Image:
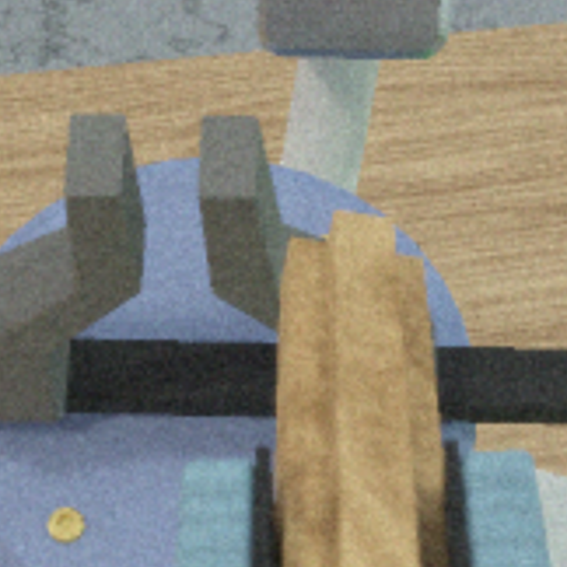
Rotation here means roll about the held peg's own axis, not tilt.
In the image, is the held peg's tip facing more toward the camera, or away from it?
Away

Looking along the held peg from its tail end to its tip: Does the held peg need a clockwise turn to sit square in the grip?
No

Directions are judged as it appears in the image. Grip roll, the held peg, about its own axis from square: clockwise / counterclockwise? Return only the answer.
Clockwise

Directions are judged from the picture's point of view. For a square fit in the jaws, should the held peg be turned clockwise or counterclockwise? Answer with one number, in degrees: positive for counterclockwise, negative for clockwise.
13
